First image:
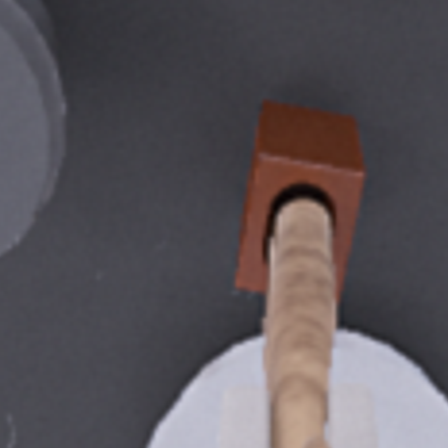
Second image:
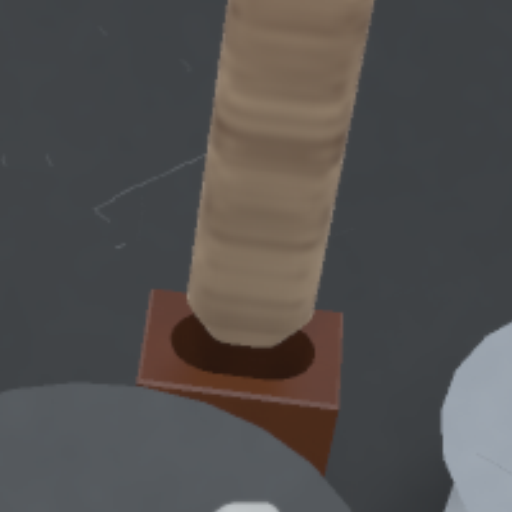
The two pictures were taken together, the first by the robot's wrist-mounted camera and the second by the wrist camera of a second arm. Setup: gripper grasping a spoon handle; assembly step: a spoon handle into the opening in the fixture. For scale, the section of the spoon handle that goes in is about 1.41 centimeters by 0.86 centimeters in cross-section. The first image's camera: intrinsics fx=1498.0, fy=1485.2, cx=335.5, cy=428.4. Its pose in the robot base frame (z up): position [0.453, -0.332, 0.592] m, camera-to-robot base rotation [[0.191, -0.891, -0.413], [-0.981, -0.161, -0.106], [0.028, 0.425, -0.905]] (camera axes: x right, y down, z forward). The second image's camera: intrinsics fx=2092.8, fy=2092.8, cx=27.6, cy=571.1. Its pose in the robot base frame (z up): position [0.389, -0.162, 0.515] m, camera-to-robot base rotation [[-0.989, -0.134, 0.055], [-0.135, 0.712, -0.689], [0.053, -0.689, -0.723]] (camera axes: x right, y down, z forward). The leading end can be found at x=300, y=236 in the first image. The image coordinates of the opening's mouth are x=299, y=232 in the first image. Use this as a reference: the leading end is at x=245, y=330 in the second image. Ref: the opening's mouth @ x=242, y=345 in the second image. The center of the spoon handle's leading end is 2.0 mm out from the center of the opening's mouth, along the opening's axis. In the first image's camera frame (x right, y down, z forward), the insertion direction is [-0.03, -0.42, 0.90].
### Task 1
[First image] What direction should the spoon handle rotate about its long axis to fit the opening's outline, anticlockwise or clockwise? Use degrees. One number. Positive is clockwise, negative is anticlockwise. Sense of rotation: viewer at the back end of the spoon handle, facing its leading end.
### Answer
0
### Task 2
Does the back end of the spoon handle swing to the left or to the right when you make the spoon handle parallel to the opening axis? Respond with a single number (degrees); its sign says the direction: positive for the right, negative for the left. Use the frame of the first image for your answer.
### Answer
1
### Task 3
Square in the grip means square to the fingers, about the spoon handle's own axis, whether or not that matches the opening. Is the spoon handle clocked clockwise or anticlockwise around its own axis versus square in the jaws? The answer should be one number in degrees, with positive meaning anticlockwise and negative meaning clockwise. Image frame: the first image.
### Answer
-12
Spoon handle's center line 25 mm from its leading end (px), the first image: x=299, y=289
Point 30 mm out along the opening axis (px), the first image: x=300, y=296
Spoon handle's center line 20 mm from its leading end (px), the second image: x=269, y=185
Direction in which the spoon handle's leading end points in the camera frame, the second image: [-0.05, 0.68, 0.73]
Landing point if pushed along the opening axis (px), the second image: x=243, y=344
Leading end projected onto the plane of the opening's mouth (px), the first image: x=299, y=232
